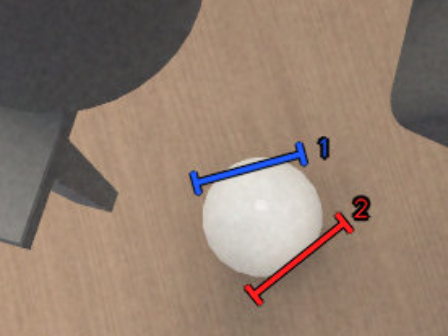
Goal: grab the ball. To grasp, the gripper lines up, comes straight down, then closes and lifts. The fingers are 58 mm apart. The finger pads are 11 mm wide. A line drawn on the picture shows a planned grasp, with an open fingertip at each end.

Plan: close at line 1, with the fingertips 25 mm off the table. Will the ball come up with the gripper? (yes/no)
no
